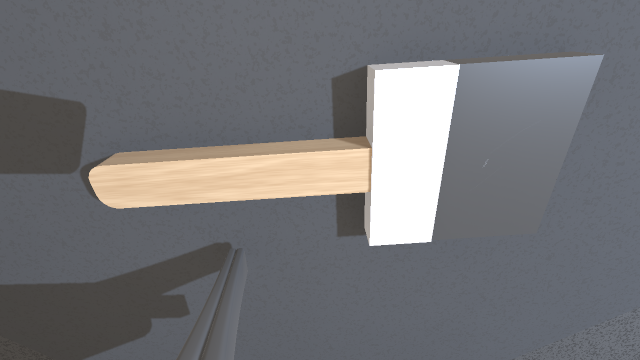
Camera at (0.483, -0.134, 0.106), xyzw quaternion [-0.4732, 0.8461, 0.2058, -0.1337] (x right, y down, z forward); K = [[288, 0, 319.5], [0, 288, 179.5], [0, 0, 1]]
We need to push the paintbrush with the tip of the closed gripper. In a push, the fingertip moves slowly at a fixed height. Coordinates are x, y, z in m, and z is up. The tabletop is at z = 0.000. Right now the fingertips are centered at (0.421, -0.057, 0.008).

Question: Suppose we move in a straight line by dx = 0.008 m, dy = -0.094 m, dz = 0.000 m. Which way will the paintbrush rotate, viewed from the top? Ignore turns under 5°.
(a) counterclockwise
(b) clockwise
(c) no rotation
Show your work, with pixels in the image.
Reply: The push goes from (238, 259) to (429, 141).
In the image, it goes mostly right.
The center of mass is at (388, 162).
The push's line passes through the center of mass.
Pushing right, through the center of mass, slides it with almost no turn.
Answer: c

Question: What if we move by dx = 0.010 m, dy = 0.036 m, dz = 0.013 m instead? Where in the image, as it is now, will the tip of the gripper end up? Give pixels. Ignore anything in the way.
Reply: (149, 300)

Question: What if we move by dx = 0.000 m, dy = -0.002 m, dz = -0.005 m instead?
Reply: (245, 248)

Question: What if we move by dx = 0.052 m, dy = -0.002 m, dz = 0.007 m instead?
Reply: (146, 177)

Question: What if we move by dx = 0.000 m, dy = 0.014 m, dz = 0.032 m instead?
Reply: (189, 338)

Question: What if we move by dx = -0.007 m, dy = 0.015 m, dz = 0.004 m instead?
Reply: (221, 288)
